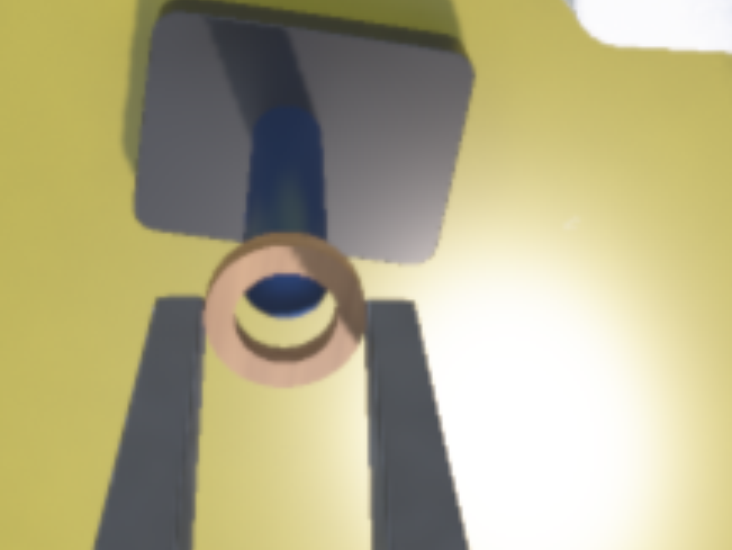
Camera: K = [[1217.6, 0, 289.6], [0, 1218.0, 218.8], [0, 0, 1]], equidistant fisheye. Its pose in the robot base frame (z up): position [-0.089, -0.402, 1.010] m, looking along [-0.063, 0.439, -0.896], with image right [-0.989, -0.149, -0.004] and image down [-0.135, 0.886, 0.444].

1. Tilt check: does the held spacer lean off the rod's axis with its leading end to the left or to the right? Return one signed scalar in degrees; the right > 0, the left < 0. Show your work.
Leading end at (284, 303)
10 mm back along its center line: (287, 342)
If it were straight, that would be at (284, 345)
The difference has a component of 3.7 px to the right
At about 8.36 px/mm, that's 3.7 / 8.36 = 0.4 mm
Its back end leans asin(0.4 / 10) = 2° that way, so its leading end points to the left
=> -2
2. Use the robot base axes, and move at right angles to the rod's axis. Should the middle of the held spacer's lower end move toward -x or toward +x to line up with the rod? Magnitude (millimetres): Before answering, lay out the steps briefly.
Move to the right ≈ 0.0 mm, along [-0.99, -0.13, 0.00]
Move away from the viewer ≈ -0.3 mm, along [-0.13, 0.99, 0.00]
x: 0.0 × -0.99 + -0.3 × -0.13 = 0.0 mm
=> 0.0 mm
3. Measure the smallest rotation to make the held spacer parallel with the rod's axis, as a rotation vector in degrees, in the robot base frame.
[-2, 2, 0]
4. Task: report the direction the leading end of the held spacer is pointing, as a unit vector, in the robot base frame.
[0.04, 0.04, -1.00]
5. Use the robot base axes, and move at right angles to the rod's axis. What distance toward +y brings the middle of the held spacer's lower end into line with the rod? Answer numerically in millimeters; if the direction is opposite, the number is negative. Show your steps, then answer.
Move to the right ≈ 0.0 mm, along [-0.99, -0.13, 0.00]
Move away from the viewer ≈ -0.3 mm, along [-0.13, 0.99, 0.00]
y: 0.0 × -0.13 + -0.3 × 0.99 = -0.3 mm
=> -0.3
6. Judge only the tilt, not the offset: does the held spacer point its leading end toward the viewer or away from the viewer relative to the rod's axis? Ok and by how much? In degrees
Away, 2°
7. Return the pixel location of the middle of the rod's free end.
(285, 280)
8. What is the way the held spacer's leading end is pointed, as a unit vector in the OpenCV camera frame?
[-0.04, -0.41, 0.91]
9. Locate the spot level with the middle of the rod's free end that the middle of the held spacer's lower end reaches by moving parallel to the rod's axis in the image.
(285, 282)
